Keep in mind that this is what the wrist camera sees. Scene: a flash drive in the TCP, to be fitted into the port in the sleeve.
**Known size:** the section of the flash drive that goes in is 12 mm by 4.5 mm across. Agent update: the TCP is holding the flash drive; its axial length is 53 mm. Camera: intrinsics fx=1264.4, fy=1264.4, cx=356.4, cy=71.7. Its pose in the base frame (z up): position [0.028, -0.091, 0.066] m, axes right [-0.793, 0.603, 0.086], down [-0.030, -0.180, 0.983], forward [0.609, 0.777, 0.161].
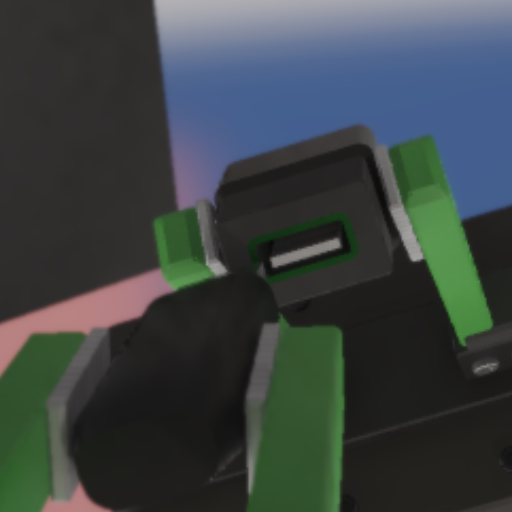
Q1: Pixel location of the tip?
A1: (225, 289)

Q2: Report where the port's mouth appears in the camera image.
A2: (303, 248)

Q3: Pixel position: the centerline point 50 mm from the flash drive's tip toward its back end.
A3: (152, 448)

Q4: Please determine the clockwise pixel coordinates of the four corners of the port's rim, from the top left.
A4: (254, 245), (341, 218), (352, 251), (265, 278)

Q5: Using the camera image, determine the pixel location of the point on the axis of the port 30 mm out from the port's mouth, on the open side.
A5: (292, 330)

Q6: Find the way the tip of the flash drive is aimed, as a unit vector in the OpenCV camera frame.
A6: [0.03, -0.13, 0.99]

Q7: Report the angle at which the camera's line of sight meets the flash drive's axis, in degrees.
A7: 19°

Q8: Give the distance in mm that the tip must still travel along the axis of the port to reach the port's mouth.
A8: 1.6 mm

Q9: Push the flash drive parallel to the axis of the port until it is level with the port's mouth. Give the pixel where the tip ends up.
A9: (226, 285)

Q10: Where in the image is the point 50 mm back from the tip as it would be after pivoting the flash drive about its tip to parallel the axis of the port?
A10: (170, 465)

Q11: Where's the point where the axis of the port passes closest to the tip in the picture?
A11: (302, 252)

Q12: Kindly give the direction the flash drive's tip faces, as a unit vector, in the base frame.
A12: [0.58, 0.81, 0.03]

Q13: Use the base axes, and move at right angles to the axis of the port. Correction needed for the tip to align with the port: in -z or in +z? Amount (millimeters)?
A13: -z, 4.3 mm

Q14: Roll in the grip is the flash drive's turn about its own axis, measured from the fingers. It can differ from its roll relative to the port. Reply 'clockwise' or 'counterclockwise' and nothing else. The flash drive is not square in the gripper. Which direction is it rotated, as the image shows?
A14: counterclockwise

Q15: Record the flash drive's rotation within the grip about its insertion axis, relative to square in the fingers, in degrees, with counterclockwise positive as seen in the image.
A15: +17°

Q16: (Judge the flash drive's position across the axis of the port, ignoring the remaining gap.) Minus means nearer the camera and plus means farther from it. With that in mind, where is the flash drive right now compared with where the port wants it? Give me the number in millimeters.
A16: +7.4 mm

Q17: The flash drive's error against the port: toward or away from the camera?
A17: Away

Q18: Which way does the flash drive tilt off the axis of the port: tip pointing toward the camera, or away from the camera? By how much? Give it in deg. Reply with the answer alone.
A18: Away, 1°

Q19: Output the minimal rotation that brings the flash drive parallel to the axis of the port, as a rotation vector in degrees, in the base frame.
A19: [-2, 1, -2]

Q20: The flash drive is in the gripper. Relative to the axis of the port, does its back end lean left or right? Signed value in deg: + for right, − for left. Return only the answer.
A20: -2
